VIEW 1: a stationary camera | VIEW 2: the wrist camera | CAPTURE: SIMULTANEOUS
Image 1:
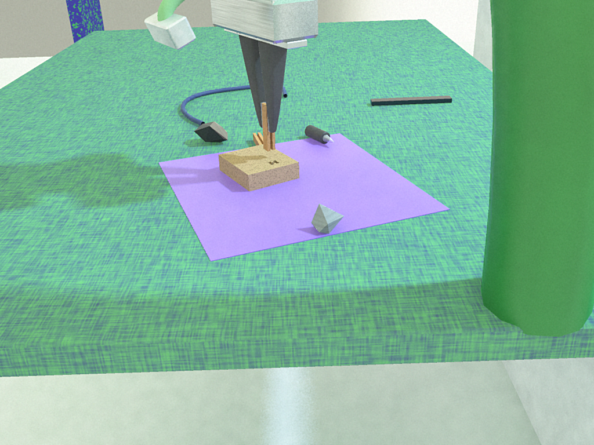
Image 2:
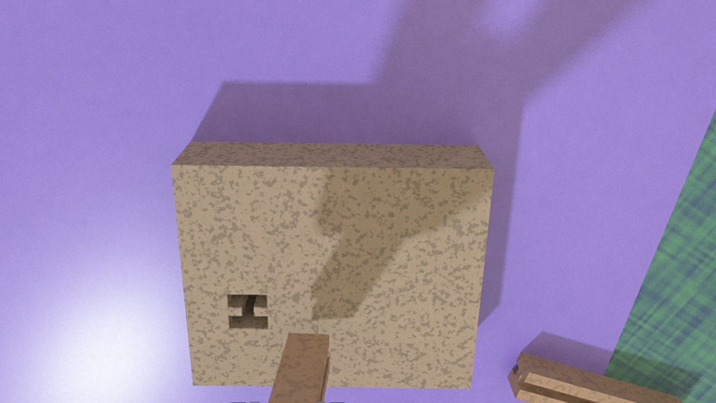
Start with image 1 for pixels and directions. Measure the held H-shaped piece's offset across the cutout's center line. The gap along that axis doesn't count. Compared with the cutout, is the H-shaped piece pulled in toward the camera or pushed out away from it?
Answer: Pushed out
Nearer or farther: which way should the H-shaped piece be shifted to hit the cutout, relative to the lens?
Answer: Nearer
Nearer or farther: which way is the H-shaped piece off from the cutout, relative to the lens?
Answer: Farther
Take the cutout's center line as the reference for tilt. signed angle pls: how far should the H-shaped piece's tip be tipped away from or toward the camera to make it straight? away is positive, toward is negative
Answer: -4°
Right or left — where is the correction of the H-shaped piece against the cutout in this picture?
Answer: Right
